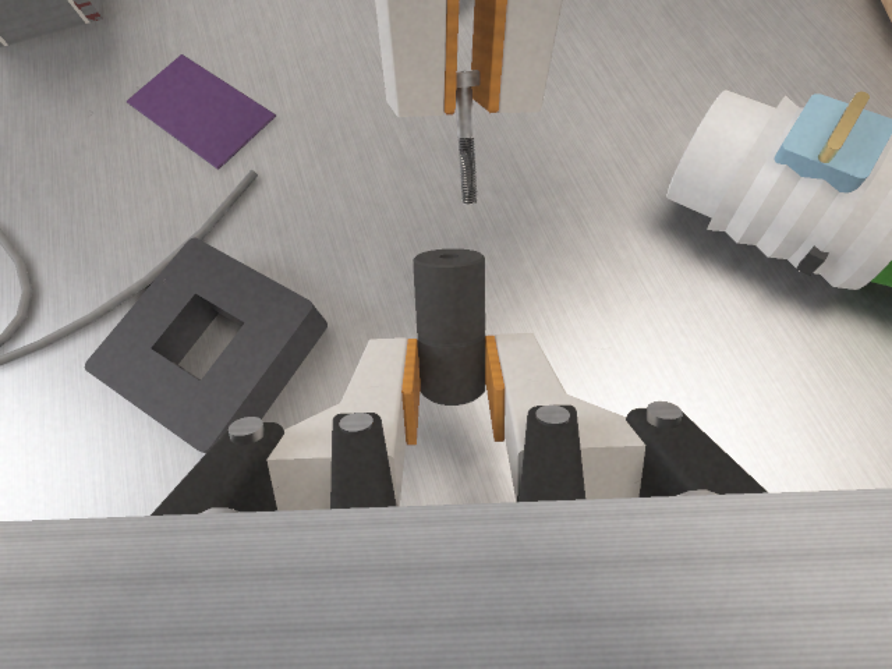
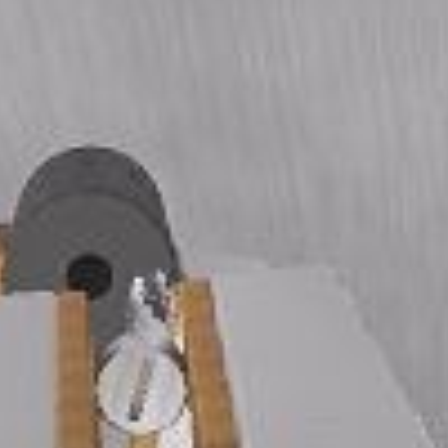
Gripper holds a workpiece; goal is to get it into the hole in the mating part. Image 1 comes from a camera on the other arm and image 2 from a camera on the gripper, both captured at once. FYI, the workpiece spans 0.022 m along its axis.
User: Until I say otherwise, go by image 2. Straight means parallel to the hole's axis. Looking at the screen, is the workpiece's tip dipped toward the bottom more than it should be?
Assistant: No
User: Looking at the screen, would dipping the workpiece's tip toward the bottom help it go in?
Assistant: Yes
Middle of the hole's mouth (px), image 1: [448, 256]
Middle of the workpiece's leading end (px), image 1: [469, 203]
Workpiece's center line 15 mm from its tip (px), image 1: [464, 114]
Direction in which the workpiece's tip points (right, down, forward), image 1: [0.08, 0.89, 0.44]
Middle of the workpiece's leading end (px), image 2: [151, 289]
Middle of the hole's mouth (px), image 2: [89, 276]
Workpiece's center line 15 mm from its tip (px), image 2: [144, 355]
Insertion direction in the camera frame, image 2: [0.00, -0.18, 0.98]
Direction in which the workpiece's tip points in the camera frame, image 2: [0.06, -0.26, 0.96]
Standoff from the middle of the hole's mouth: 9.3 mm
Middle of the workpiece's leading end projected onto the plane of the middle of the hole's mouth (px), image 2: [147, 264]
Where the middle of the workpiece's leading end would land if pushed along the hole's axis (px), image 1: [470, 253]
